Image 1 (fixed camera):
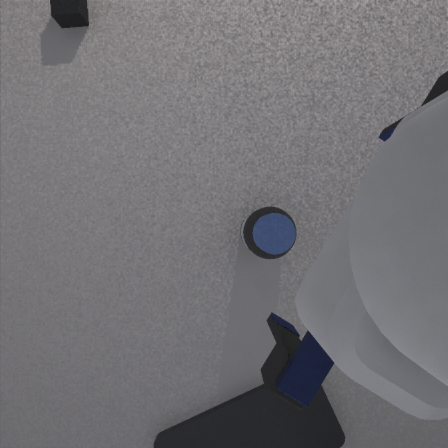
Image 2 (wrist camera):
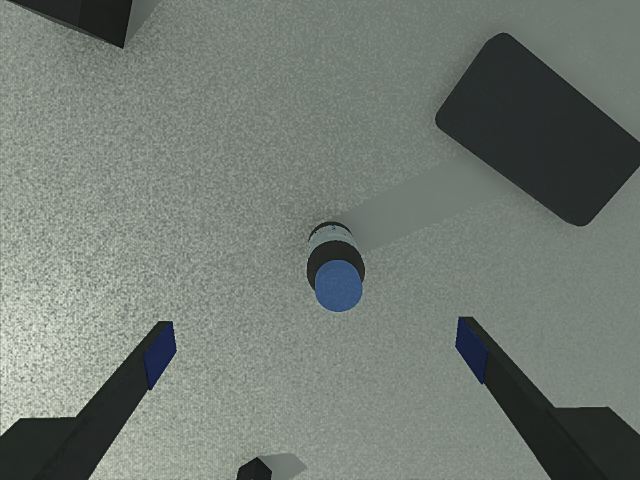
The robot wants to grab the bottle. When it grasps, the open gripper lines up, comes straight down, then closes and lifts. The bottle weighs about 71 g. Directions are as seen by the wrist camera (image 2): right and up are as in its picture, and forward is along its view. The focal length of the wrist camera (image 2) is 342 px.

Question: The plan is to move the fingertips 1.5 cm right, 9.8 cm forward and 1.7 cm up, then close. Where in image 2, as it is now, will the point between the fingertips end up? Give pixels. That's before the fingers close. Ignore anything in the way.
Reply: (340, 266)

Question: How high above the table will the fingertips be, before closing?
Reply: 7.2 cm

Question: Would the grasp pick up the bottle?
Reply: Yes.
